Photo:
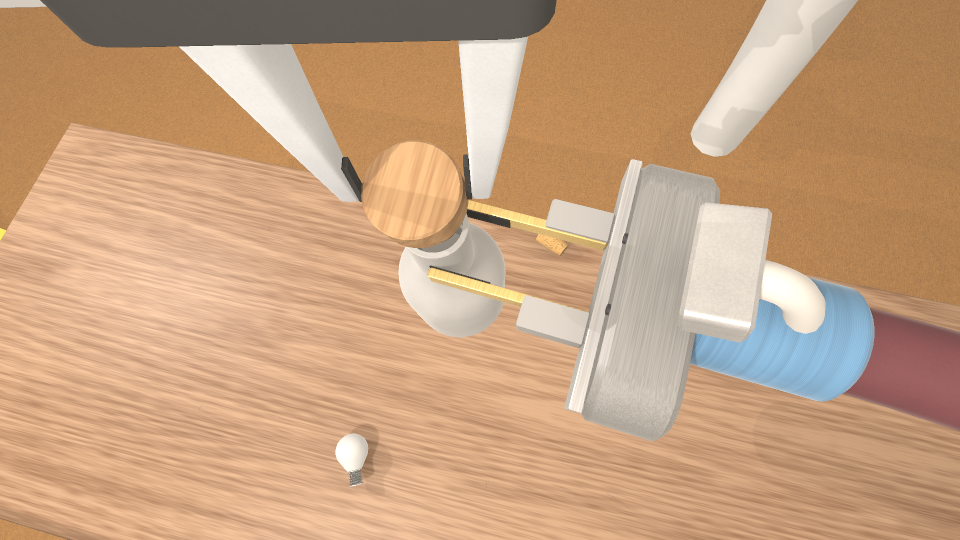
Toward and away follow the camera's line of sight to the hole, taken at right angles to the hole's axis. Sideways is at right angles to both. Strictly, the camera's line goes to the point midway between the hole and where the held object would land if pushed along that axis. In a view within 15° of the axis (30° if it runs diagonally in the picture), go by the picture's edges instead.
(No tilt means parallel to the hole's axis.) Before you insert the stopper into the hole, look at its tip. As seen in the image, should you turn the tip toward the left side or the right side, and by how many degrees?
The left side, 6 degrees

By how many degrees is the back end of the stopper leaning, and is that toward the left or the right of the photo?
6°, toward the left.

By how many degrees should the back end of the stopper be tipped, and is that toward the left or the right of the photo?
6°, toward the right.

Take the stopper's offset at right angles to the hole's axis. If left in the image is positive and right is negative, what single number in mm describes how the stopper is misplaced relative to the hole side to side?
-1.7 mm

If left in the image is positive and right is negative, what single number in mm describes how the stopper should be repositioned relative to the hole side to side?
+1.7 mm

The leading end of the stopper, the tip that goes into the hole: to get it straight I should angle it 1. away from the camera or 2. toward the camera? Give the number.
2

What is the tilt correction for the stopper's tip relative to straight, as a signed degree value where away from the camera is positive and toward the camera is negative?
-5°

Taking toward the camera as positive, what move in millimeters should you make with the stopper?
-1.0 mm

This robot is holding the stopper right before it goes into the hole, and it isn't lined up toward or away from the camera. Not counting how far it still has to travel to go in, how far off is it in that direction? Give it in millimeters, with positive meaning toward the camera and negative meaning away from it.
+1.0 mm

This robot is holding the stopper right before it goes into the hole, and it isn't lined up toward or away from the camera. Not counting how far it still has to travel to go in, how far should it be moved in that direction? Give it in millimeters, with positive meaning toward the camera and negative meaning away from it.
-1.0 mm
